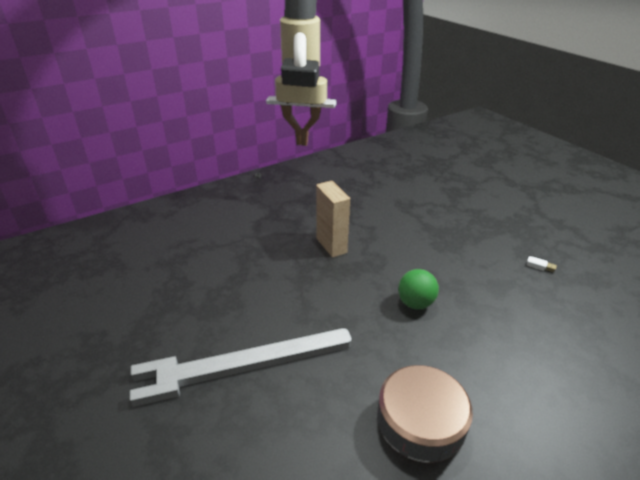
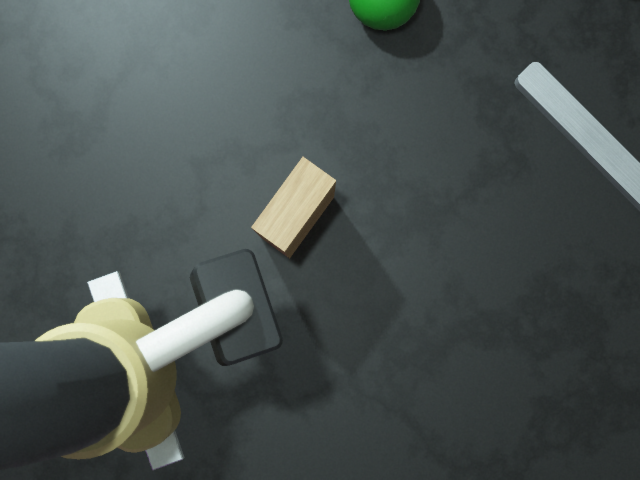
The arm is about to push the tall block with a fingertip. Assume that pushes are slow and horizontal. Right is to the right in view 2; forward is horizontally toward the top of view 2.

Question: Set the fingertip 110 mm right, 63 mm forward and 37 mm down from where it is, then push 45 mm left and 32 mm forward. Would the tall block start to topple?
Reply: Yes
